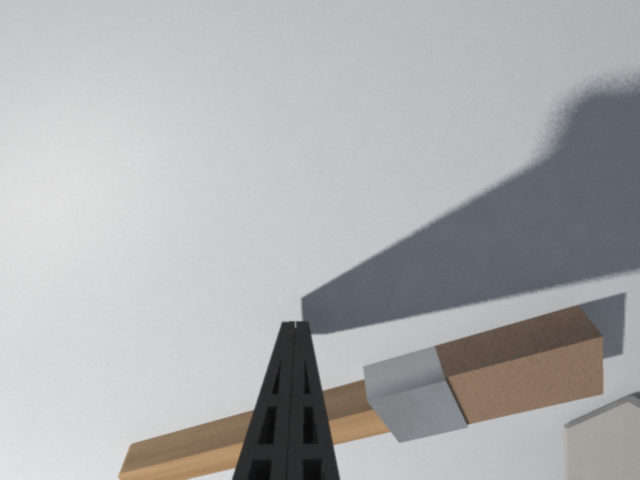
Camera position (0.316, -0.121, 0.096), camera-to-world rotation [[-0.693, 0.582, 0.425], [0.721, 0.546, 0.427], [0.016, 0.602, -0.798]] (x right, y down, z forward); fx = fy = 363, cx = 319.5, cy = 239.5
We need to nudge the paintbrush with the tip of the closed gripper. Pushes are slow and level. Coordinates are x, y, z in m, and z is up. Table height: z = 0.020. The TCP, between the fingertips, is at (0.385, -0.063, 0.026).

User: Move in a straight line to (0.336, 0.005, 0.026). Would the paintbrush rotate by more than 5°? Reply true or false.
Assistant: true
